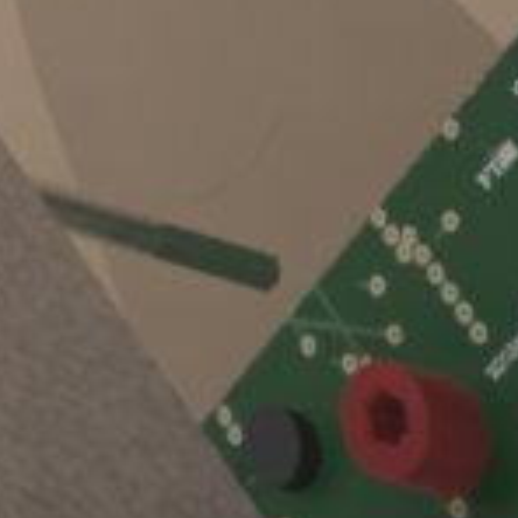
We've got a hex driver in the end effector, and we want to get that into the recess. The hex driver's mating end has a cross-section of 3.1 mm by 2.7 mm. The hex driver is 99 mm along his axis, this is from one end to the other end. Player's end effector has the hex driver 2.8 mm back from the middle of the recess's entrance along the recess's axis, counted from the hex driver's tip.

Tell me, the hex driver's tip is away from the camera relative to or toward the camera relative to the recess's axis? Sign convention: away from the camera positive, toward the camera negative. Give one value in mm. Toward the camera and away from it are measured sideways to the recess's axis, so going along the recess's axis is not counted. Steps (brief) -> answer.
Tip at x=268, y=271, recess at x=384, y=418
Gap along the axis ≈ 2.8 mm
Pushed straight in, it lands at x=301, y=281
Its miss has a component of 98.8 px away from the camera
Scale that way ≈ 11.35 px/mm
Offset = 98.8 / 11.35 = 8.7 mm
Answer: 8.7
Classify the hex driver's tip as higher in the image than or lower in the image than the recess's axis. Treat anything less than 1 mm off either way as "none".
higher
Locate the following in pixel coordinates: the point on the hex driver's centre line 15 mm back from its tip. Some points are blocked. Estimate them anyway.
x=89, y=216
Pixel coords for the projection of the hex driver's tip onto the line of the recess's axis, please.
x=348, y=408
